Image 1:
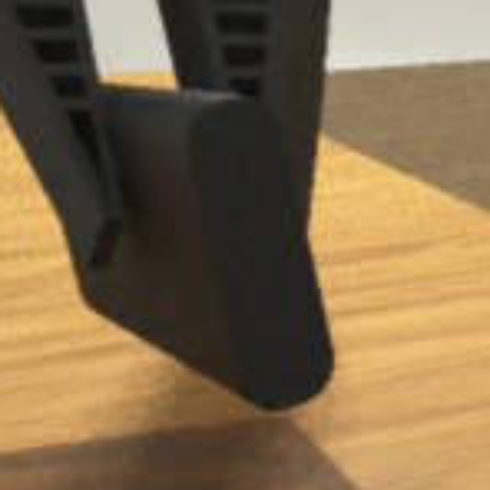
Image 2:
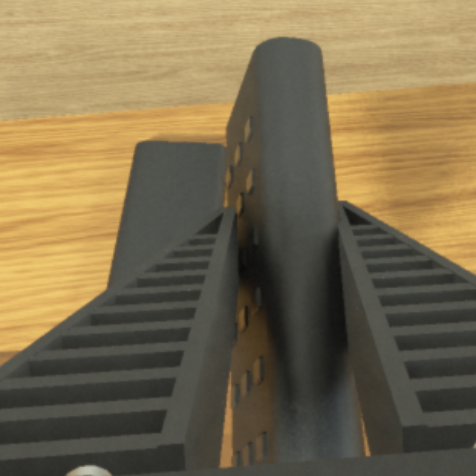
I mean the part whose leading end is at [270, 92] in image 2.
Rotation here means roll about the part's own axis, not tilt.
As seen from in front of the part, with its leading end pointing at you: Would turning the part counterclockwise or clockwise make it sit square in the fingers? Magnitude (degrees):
Clockwise, 15°
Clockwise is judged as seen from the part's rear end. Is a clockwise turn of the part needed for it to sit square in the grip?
No
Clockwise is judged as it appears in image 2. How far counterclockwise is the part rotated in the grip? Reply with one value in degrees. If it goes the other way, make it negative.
-15
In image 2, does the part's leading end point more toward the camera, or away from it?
Away
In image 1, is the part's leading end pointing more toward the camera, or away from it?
Toward
